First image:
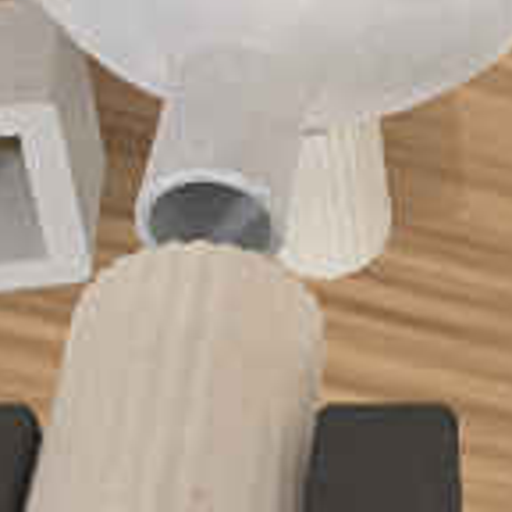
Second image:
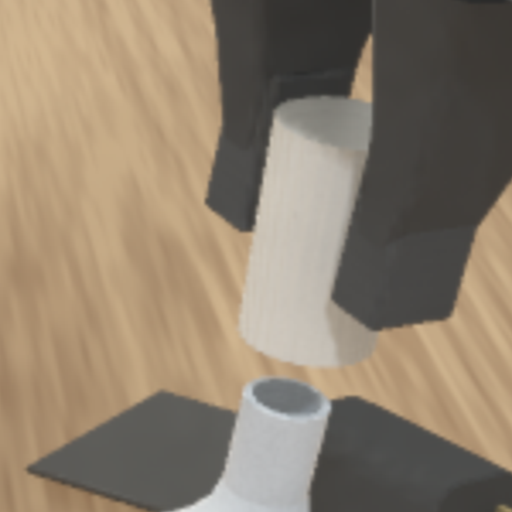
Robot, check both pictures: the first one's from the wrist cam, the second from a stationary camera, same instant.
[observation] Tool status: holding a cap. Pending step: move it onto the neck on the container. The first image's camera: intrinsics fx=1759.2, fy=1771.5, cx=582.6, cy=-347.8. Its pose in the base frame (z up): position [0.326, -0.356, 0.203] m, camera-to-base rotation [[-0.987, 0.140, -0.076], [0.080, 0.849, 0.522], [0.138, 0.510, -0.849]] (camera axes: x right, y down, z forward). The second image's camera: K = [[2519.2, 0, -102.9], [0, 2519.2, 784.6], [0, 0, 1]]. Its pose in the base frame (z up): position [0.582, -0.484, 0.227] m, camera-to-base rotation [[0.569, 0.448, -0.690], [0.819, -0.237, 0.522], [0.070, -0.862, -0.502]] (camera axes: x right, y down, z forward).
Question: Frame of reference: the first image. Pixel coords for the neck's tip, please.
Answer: (210, 225)
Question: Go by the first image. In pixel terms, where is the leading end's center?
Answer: (200, 330)
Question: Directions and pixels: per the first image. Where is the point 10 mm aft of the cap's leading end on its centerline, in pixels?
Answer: (180, 447)
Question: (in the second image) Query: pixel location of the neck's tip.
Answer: (287, 397)
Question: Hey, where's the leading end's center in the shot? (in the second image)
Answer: (306, 336)
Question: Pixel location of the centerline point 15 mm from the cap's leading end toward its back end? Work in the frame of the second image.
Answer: (326, 232)
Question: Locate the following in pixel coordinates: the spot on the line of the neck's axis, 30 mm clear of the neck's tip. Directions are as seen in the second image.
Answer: (338, 193)
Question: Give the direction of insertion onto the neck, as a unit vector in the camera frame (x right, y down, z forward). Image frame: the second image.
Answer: [-0.13, 0.79, 0.60]
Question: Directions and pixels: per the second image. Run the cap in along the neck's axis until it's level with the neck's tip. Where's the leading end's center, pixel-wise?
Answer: (292, 393)
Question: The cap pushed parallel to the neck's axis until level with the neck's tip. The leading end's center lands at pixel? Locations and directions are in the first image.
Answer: (221, 237)
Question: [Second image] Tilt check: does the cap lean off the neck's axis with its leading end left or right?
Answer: right
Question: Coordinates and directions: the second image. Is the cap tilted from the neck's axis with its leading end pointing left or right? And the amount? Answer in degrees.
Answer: right, 3°
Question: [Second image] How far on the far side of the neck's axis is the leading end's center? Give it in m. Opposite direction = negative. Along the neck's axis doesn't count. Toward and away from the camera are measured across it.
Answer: +0.0014
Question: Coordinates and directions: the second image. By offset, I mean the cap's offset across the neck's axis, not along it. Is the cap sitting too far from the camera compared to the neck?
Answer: Yes
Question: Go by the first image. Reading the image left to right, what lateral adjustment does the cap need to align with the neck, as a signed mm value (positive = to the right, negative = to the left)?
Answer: -1.0 mm
